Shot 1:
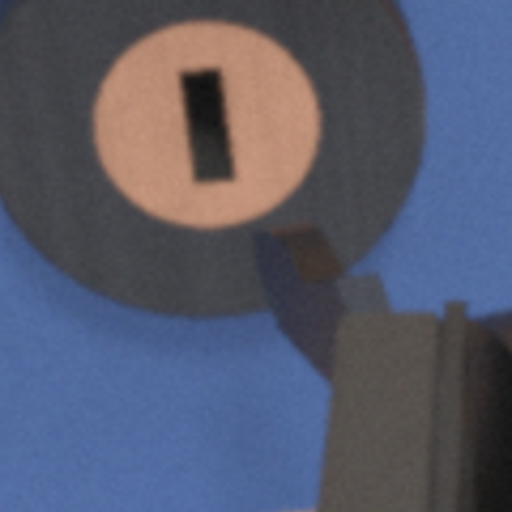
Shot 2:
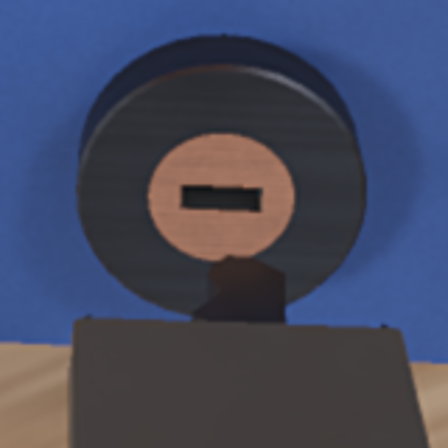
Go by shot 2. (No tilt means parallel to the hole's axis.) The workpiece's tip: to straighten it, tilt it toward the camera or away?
Toward, by 15°.
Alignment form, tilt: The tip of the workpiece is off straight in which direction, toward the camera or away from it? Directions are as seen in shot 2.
The tip is off straight by 15° away from the camera.
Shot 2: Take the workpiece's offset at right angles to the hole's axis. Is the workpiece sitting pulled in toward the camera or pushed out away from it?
Pulled in toward the camera, 2.6 mm.
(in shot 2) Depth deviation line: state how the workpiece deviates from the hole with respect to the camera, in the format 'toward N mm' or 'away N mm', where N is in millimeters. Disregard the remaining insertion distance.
toward 2.6 mm
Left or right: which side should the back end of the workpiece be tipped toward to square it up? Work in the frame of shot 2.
Right
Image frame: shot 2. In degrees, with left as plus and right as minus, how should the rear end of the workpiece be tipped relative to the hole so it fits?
-3°
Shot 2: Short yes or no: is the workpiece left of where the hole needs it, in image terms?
No
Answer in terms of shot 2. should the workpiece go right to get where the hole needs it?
no
